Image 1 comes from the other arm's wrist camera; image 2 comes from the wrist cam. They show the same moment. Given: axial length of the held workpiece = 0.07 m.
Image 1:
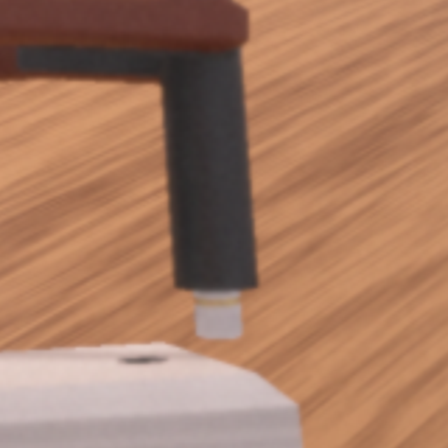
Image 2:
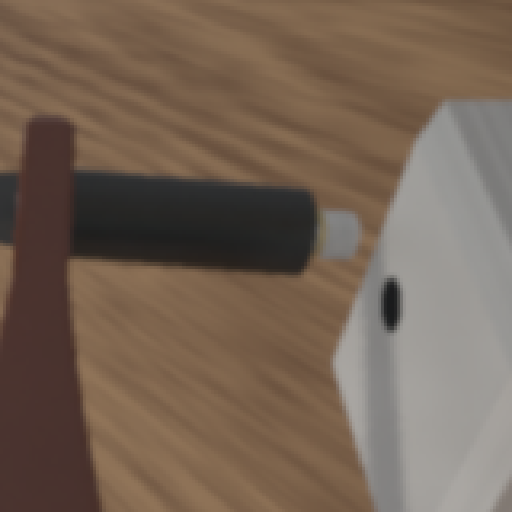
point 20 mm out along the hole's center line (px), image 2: [165, 304]

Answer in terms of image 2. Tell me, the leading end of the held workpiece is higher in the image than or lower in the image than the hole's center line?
higher

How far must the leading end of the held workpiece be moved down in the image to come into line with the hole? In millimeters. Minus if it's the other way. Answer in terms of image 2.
6.1

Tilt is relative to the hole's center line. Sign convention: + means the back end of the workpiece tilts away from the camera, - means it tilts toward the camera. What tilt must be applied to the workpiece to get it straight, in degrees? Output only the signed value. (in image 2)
+5

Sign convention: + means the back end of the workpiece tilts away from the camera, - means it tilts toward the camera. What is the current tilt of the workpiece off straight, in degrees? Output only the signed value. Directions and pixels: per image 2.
-5
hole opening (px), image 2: [391, 304]
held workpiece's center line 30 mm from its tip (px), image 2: [27, 209]
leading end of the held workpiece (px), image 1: [219, 334]
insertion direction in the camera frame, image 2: [1.00, 0.00, 0.02]
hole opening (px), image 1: [142, 360]
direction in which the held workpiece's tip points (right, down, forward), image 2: [0.99, 0.07, 0.10]
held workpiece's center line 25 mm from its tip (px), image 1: [201, 83]
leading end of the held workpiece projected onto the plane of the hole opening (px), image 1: [221, 357]
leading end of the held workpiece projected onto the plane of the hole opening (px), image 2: [372, 236]
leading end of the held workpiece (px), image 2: [349, 236]

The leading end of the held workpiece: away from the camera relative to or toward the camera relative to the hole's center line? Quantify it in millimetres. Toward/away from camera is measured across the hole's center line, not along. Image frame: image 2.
away, 4.7 mm

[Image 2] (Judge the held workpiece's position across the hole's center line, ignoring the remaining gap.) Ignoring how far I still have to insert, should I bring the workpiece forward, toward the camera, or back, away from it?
I should bring it forward.
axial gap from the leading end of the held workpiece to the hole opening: 2.1 mm
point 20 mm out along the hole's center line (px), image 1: [125, 159]

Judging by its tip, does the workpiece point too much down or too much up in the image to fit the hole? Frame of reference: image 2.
down
